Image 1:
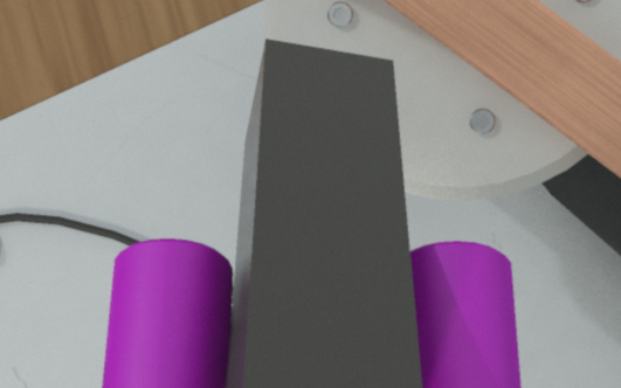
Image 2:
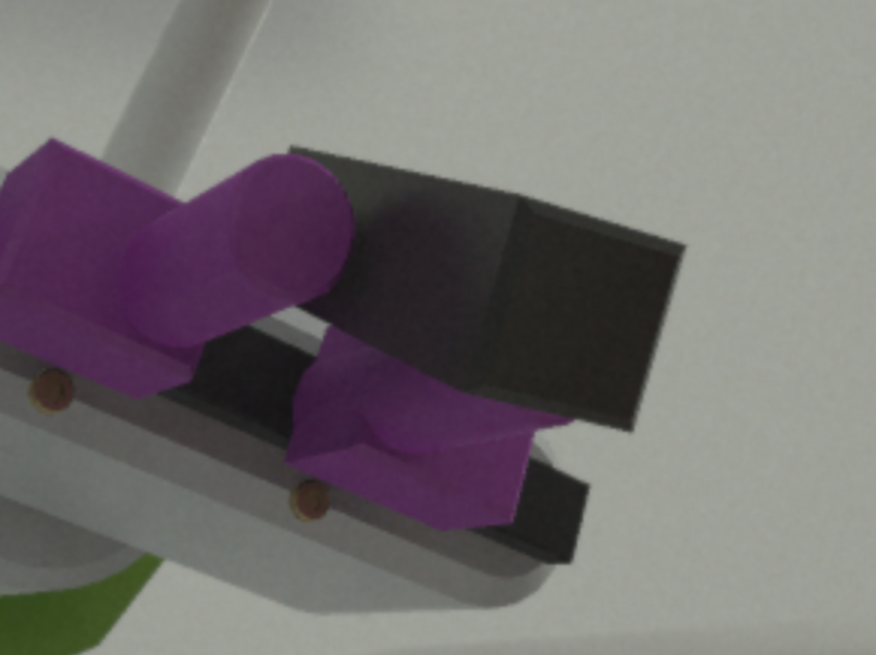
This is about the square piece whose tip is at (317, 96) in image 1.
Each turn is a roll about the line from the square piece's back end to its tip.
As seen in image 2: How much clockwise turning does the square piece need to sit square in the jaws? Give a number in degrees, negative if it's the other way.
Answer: 11
